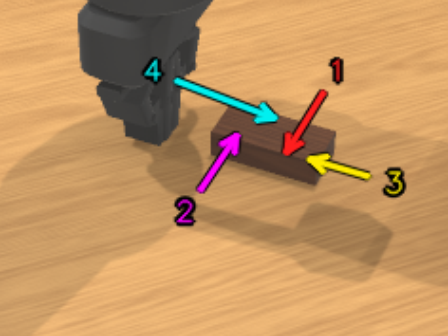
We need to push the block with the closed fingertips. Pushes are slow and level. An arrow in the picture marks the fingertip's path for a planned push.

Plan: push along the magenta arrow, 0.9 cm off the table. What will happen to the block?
It slides, and turns clockwise by about 40° (seen from above).
